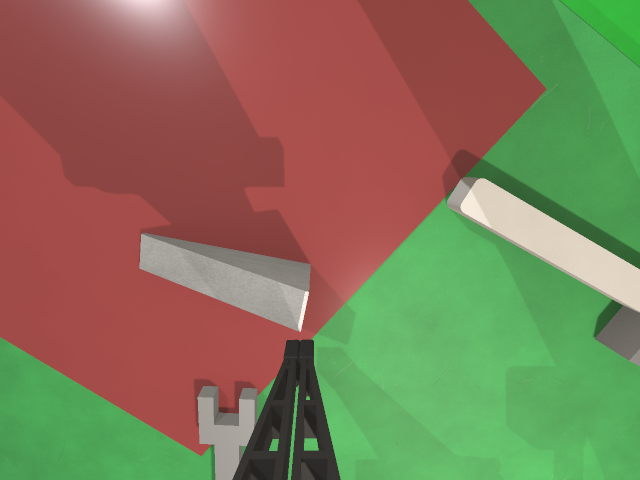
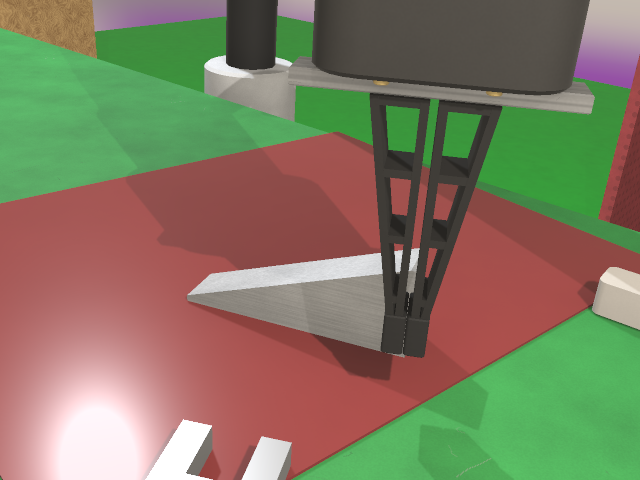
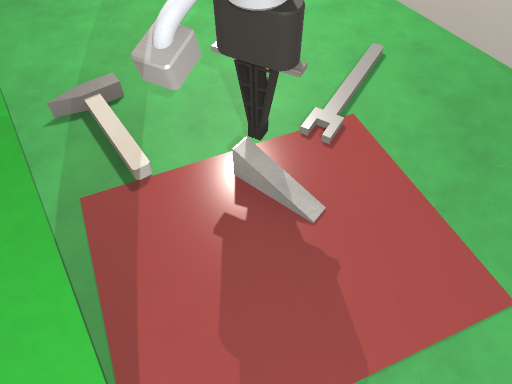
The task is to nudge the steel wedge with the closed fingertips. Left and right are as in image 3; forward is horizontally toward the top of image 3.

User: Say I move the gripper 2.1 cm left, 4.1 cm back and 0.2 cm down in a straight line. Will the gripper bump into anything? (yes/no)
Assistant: yes
